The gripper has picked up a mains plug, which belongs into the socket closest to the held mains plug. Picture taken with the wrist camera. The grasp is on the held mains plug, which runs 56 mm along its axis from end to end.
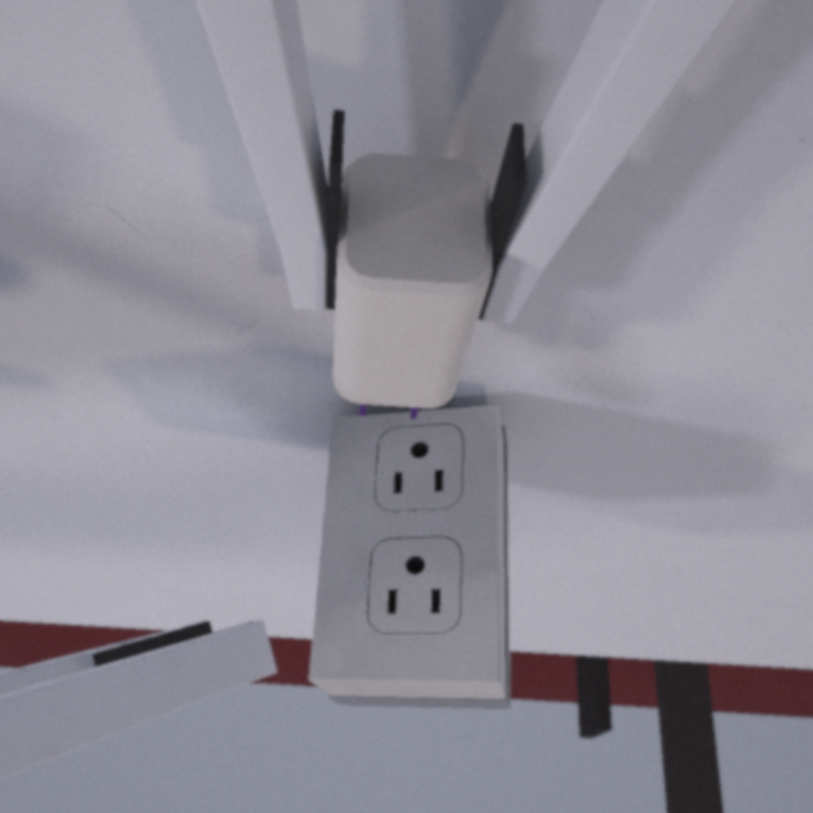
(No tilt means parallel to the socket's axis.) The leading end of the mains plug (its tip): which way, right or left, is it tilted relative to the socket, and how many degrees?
Left, 16.0°
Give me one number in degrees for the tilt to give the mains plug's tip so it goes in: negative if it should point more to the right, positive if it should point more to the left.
-16.0°
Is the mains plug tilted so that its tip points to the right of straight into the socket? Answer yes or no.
no
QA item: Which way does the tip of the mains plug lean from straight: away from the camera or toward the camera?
The tip leans 6.0° away from the camera.
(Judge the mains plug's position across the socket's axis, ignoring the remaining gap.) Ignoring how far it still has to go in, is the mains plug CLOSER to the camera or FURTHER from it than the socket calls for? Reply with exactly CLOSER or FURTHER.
CLOSER
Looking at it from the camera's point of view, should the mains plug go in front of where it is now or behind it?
behind
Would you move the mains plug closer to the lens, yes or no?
No
